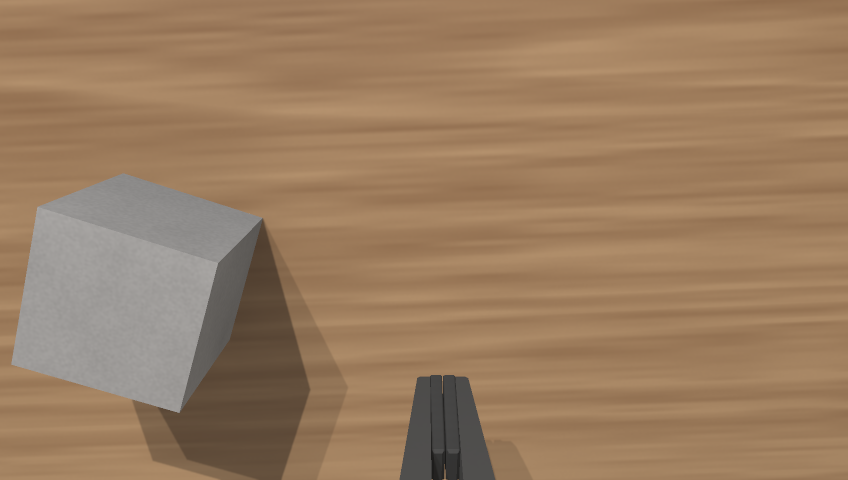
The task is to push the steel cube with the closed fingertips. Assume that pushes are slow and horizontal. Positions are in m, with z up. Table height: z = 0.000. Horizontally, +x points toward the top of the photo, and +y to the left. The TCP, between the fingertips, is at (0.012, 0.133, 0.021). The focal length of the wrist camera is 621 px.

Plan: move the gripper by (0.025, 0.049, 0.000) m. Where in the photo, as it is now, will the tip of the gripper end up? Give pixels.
(182, 267)

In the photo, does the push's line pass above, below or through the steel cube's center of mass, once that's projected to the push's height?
Above it

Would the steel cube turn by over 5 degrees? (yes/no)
yes

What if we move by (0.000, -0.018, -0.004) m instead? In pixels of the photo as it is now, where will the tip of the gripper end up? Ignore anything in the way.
(529, 378)

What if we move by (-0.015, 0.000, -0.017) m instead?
(439, 408)
